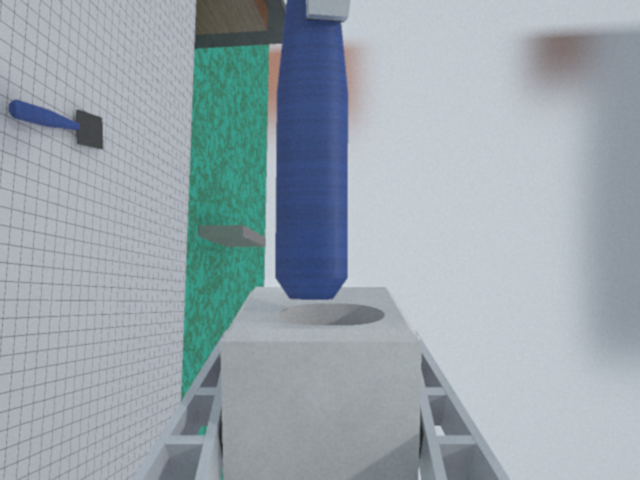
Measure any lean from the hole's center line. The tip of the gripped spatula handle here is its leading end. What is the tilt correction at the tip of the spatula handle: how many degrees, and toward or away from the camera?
10° away from the camera
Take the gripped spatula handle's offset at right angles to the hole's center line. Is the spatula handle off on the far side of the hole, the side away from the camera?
No
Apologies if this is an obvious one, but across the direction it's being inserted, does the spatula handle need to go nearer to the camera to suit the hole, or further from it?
further
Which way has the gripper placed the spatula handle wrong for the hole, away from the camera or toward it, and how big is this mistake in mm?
Toward the camera, 2 mm.
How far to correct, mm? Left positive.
-4 mm
